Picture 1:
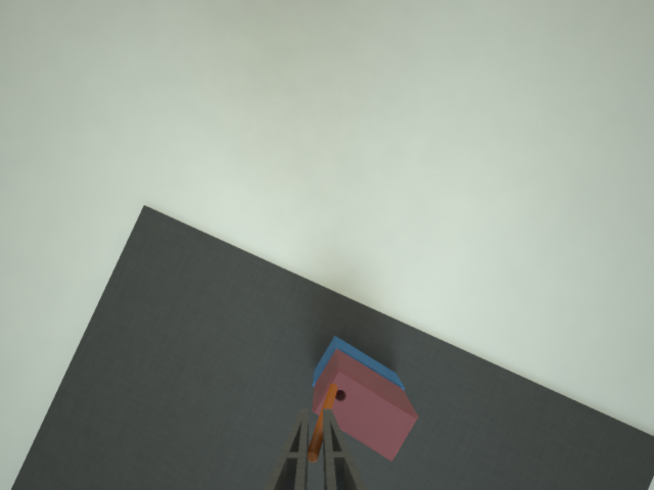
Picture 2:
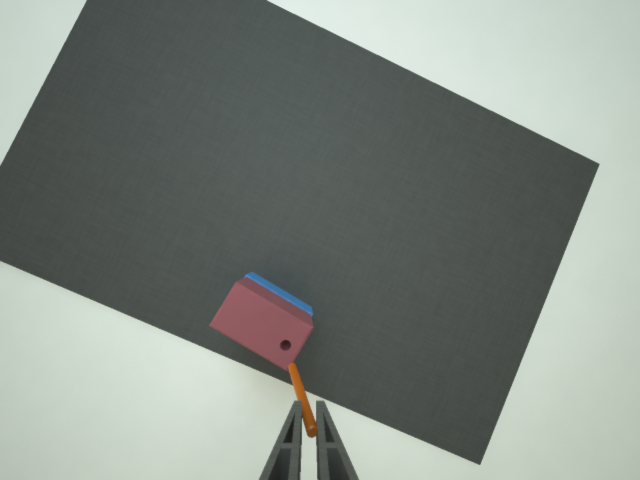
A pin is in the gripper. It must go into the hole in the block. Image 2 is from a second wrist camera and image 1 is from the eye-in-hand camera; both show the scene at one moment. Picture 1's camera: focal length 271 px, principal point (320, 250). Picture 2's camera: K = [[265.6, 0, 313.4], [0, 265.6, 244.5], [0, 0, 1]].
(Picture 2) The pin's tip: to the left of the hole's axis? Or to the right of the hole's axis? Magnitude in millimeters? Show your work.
Tip at (292, 366), hole at (285, 345)
Gap along the axis ≈ 7.6 mm
Pushed straight in, it lands at (292, 360)
Its miss has a component of 8.0 px to the right
Scale that way ≈ 1.87 px/mm
Offset = 8.0 / 1.87 = 4.3 mm
Final answer: 4.3 mm right

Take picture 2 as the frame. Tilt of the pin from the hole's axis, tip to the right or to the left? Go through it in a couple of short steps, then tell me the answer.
Tip at (292, 366)
30 mm back along its center line: (302, 398)
If it were straight, that would be at (290, 398)
The difference has a component of 12.1 px to the right
At about 2.53 px/mm, that's 12.1 / 2.53 = 4.8 mm
Its rear end leans asin(4.8 / 30) = 9° that way, so its tip points to the left
Final answer: Left

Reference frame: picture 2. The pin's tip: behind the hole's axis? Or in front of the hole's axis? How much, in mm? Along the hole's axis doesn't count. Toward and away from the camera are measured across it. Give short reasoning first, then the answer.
Picture 2: tip at (292, 366), hole at (285, 345)
Picture 1: tip at (333, 387), hole at (340, 395)
Let g be the gap along the axis, d the offset away from picture 2's camera, and s the offset to the right in picture 2
s ≈ 4.3 mm
In picture 2 it looks 9.3 mm out along the axis: 0.33 g + 0.94 d - 0.04 s = 9.3
In picture 1 it looks -3.9 mm out along the axis: 0.44 g - 0.88 d - 0.16 s = -3.9
Solving: g = 7.6 mm, d = 7.4 mm
Final answer: 7.4 mm behind
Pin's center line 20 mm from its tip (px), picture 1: (327, 408)
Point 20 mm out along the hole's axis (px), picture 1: (342, 417)
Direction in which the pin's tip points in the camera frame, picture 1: [0.19, 0.05, 0.98]
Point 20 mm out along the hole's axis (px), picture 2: (283, 360)
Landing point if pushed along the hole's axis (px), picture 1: (333, 380)

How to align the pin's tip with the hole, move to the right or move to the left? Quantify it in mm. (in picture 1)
3.1 mm right

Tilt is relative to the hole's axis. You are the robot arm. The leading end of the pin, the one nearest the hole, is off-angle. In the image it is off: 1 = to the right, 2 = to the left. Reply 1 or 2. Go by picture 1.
1

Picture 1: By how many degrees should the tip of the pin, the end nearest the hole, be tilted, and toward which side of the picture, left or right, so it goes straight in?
9° to the left
